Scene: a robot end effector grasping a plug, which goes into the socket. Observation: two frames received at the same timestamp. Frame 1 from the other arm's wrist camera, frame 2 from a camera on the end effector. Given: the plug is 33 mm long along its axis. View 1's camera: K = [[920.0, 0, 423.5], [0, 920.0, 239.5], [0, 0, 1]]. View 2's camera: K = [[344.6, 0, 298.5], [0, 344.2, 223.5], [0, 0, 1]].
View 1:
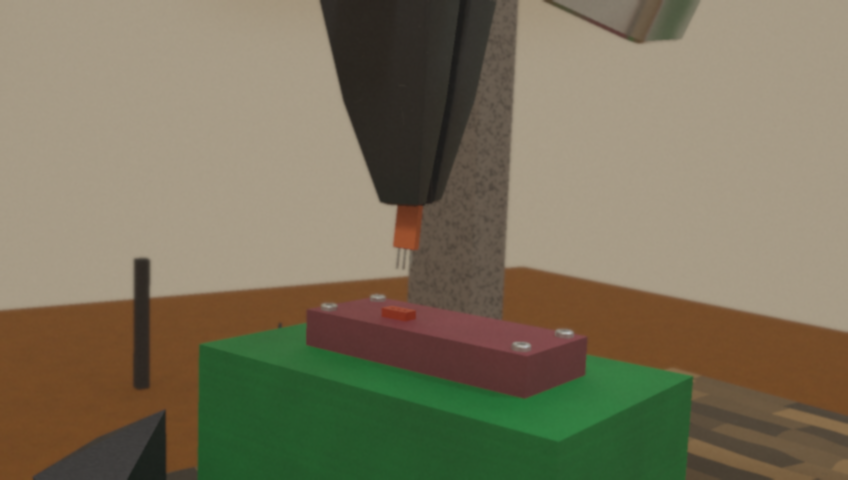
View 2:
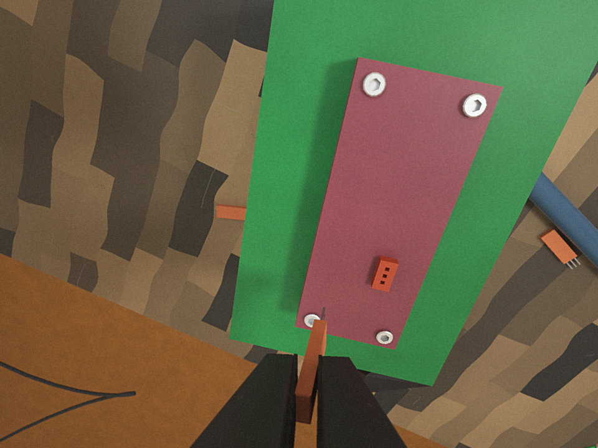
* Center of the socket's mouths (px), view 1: (398, 309)
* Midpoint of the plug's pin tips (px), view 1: (403, 269)
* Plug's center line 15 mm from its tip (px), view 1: (407, 228)
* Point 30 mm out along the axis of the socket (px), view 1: (402, 220)
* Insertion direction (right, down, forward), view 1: [-0.04, 0.99, 0.12]
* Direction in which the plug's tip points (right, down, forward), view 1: [-0.11, 0.99, 0.05]
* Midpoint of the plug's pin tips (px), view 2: (324, 315)
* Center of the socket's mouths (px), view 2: (384, 276)
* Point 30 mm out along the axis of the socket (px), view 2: (398, 345)
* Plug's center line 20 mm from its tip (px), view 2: (313, 363)
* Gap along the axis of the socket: 10.3 mm
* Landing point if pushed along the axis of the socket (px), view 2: (325, 294)
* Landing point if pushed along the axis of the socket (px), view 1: (402, 298)
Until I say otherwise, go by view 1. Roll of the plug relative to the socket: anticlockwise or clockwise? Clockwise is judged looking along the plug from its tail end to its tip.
Anticlockwise
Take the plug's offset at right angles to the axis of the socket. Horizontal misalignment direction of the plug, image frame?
right
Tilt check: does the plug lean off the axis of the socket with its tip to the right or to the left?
Left
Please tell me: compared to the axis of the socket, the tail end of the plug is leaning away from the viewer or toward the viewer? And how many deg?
4° away
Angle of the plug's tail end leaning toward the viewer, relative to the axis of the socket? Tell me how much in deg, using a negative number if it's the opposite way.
-4
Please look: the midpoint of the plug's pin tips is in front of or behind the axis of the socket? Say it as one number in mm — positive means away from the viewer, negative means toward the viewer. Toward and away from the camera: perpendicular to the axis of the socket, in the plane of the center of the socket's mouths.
+20.2
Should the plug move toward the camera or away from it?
toward
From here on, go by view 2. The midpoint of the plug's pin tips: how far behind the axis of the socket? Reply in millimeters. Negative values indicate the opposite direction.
+6.6
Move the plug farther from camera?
No
